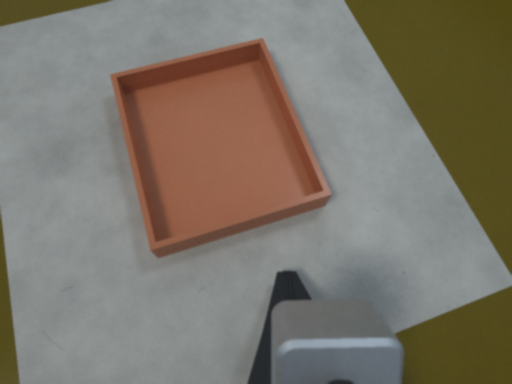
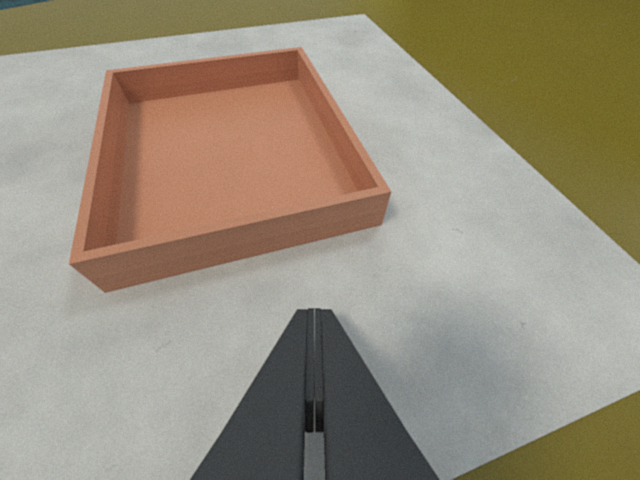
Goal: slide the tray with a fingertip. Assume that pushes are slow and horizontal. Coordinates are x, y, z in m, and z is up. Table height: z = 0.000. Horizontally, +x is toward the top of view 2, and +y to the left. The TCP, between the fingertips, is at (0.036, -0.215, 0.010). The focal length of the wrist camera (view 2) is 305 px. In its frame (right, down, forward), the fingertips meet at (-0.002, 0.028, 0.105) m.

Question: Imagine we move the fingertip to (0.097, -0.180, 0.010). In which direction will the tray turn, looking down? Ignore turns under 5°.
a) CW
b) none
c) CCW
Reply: b

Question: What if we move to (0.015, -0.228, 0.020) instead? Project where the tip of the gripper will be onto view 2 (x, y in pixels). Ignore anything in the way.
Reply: (359, 380)

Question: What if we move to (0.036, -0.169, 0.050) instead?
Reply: (118, 255)

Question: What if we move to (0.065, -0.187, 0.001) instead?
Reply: (249, 260)
